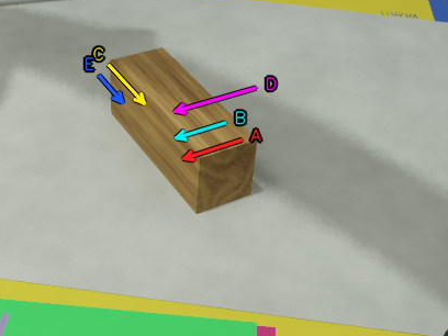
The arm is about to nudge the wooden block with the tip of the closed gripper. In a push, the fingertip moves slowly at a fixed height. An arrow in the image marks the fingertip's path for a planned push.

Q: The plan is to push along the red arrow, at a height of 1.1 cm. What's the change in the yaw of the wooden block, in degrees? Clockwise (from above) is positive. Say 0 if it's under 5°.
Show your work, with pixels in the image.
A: The push goes from [241, 140] to [184, 158].
In the image, it goes mostly left.
The center of mass is at [178, 125]. Projected to the push's height, it's at [177, 139].
The push's line passes below the center of mass.
Pushing left, below the center of mass, turns it clockwise.
Answer: 30
